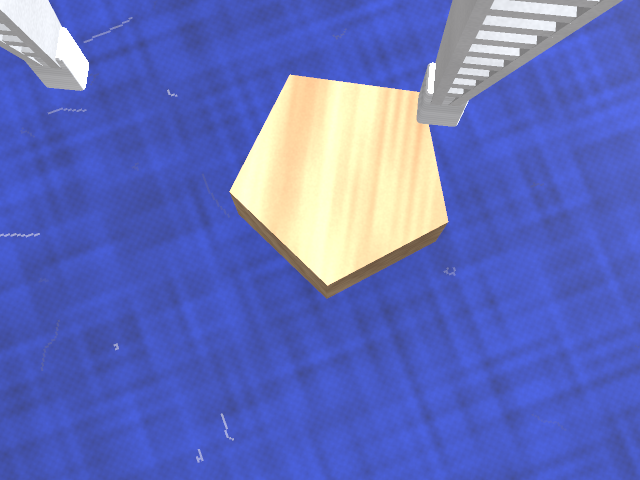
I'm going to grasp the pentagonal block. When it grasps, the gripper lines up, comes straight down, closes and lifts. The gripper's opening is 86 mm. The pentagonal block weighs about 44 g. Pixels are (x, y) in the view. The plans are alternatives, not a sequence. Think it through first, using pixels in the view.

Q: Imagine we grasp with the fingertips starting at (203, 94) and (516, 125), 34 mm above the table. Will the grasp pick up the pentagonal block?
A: Way in: clear.
Between the pads: nothing. They close 4 mm short of it.
Answer: No

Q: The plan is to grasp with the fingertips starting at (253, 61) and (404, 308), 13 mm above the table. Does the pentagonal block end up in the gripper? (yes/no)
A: Way in: clear.
The fingers overlap it by 18 mm from their tips.
Width at the pads: 56 mm
Once gripped, the pads press on it about 20° from head-on.
Weight: about 44 g
Center of mass: (342, 184), 4 mm horizontally from the middle of where it's gripped
The pads can hold that.
Answer: yes

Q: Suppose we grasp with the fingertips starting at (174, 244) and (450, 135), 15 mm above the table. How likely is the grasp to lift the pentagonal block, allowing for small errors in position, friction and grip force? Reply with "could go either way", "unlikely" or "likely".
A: Way in: clear.
The fingers overlap it by 15 mm from their tips.
Width at the pads: 57 mm
Once gripped, the pads press on it about 20° from head-on.
Weight: about 44 g
Center of mass: (342, 184), 3 mm horizontally from the middle of where it's gripped
The pads can hold that.
Answer: likely
